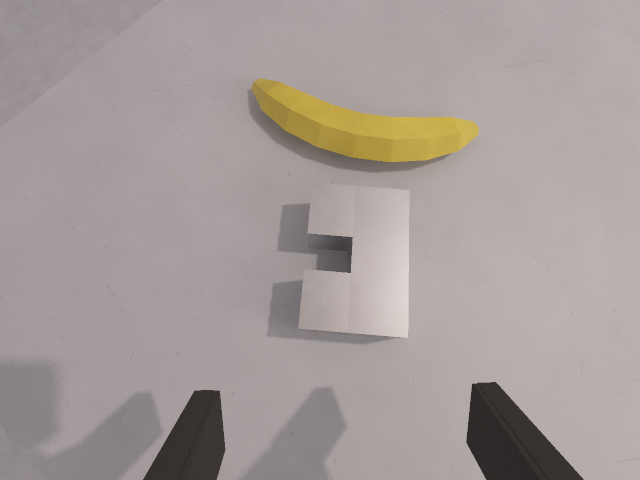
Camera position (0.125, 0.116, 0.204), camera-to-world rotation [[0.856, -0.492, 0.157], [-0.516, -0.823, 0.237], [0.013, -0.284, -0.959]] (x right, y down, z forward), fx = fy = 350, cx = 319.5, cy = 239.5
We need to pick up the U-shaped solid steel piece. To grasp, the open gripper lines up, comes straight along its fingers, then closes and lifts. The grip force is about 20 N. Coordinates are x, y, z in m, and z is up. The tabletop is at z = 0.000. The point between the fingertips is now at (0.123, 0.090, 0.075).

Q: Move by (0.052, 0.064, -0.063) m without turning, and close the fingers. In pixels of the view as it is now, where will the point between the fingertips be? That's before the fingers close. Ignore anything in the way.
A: (354, 236)

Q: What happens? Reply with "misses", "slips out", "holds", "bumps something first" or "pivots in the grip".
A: holds
